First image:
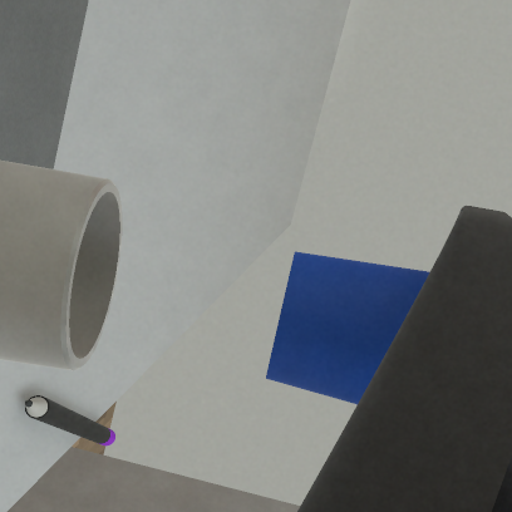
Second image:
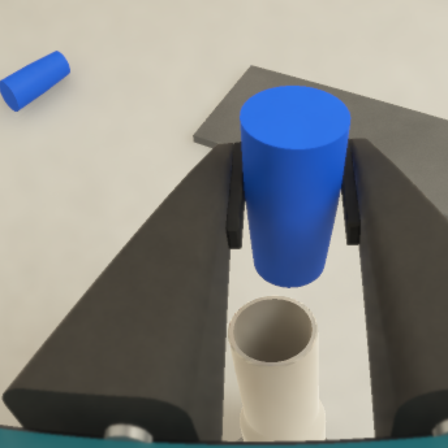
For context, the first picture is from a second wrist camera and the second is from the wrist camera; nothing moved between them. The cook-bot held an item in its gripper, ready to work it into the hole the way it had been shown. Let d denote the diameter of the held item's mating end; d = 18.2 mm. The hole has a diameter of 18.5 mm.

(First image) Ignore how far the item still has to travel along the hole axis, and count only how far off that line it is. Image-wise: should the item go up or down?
Up
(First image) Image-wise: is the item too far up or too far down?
Too far down
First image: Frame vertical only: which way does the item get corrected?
Toward the top
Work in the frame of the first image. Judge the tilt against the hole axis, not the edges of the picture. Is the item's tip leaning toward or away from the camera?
It's leaning toward the camera.
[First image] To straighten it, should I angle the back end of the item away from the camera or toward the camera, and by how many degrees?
Toward the camera, 2.4 degrees
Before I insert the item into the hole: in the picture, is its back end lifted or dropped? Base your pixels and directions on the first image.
Dropped
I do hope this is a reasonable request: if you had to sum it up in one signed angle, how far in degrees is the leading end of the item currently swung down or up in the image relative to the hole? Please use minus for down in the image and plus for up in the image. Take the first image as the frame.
+3.1°
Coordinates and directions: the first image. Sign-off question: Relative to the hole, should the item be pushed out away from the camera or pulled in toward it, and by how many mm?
In toward the camera, 6.1 mm
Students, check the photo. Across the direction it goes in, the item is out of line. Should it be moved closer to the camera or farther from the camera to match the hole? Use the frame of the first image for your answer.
Closer
